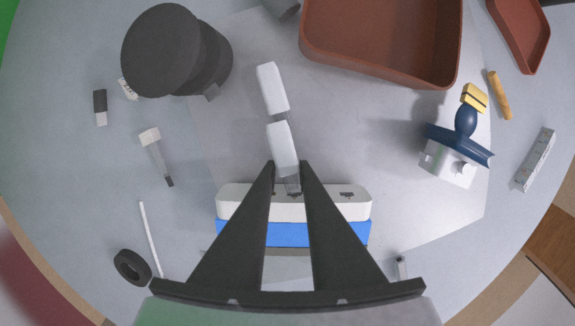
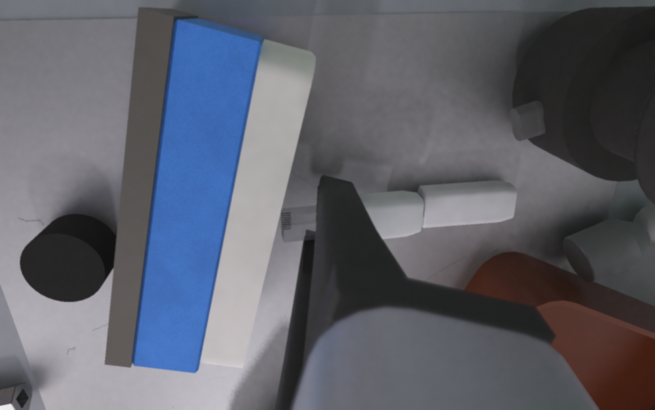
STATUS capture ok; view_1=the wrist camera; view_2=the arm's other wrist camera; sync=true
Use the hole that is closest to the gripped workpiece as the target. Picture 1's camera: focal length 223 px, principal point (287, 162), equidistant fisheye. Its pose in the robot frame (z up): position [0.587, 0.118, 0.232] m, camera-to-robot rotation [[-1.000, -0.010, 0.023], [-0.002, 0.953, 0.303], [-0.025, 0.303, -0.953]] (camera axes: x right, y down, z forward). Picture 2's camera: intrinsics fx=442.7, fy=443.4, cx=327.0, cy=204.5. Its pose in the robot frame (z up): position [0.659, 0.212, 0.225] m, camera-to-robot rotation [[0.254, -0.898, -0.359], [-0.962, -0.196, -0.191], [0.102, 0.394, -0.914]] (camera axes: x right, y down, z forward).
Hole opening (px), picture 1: (294, 194)
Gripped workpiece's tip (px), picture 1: (294, 191)
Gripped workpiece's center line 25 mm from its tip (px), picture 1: (286, 161)
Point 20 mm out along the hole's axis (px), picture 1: (294, 171)
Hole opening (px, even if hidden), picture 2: (273, 223)
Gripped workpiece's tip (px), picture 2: (281, 225)
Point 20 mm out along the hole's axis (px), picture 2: (323, 232)
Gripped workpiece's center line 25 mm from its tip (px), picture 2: (344, 219)
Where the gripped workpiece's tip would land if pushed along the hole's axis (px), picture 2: (273, 224)
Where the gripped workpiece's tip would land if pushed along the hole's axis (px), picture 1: (293, 194)

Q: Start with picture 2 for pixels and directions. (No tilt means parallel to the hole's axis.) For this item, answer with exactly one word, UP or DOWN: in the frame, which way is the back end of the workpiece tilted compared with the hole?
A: UP

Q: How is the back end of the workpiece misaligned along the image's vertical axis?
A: Tilted up

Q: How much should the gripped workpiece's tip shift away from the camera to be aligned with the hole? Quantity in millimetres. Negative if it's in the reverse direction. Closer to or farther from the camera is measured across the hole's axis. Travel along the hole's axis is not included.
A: 1.5

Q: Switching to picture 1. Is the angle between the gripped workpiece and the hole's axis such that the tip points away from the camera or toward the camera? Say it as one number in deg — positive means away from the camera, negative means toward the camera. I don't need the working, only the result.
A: -7

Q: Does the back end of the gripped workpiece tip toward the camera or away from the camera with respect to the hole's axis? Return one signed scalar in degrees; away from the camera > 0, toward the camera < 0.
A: 7
